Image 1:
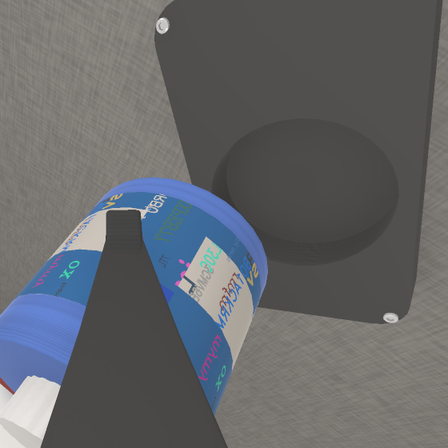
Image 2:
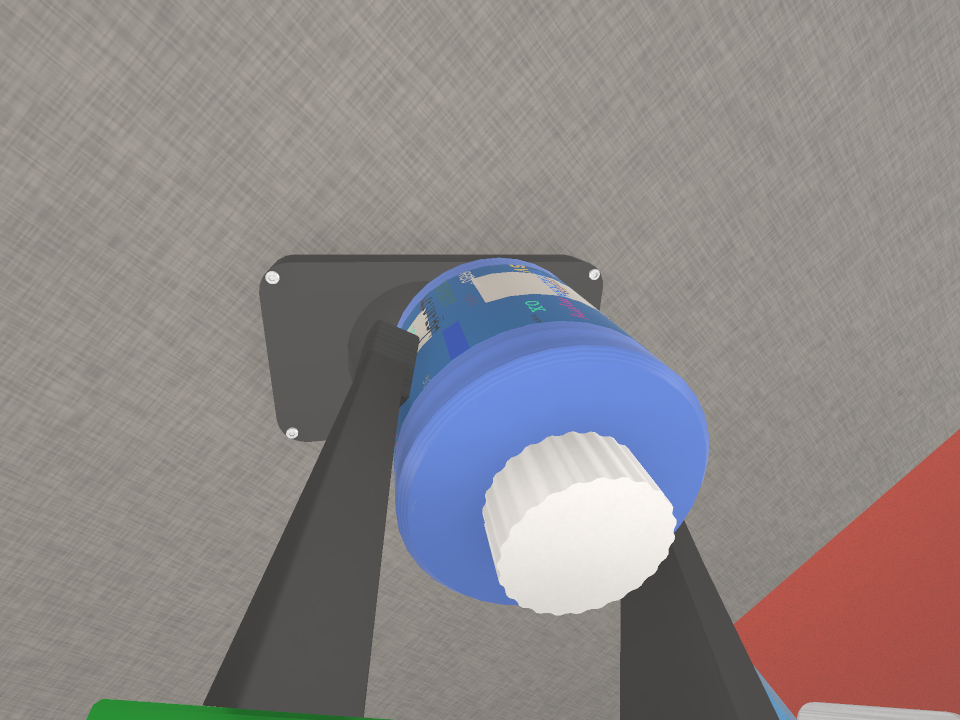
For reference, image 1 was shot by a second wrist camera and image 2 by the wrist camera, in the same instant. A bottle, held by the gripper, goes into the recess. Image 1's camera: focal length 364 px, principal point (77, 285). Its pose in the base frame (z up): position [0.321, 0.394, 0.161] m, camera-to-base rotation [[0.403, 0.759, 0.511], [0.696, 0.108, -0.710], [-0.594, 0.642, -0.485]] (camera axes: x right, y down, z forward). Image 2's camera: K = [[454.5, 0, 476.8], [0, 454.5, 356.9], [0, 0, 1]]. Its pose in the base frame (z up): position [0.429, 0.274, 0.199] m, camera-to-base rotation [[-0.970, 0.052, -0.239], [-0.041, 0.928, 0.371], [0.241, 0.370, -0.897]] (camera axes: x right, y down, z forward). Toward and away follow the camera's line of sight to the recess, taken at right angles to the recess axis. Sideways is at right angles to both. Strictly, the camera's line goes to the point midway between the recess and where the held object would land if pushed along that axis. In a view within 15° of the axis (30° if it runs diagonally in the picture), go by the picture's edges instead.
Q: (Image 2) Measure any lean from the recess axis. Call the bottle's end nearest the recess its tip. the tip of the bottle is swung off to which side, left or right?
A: right
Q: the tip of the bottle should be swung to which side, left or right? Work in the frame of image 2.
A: left
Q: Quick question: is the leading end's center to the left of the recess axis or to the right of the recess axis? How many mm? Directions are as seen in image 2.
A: 21.4 mm right
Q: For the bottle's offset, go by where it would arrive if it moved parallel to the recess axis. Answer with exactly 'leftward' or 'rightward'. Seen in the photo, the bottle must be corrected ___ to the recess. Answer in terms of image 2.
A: leftward
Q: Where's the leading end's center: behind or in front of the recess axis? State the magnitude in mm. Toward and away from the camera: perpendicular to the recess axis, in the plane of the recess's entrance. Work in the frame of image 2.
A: 12.7 mm in front
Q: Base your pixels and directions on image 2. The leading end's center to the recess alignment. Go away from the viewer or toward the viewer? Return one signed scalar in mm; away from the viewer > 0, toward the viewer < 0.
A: 12.7
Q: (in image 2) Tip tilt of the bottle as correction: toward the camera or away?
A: As correction, the tip should be tilted 2° away from the camera.
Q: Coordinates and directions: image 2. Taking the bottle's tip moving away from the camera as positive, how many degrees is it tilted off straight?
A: -2°
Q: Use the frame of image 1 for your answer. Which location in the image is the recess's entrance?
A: (291, 201)
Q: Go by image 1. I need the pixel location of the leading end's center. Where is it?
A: (172, 253)
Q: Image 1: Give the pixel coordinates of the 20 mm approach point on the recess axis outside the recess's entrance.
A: (274, 229)
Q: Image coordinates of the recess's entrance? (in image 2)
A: (425, 355)
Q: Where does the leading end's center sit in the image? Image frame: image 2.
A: (491, 354)
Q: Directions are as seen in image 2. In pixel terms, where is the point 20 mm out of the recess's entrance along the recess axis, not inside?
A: (432, 374)
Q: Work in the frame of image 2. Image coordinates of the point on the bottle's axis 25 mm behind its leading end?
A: (511, 394)
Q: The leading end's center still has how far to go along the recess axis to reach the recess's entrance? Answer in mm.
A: 54.2 mm
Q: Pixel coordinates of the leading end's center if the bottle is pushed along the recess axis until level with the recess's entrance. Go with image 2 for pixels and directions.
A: (456, 307)
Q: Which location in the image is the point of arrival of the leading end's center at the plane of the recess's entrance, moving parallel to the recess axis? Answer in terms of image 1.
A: (232, 176)
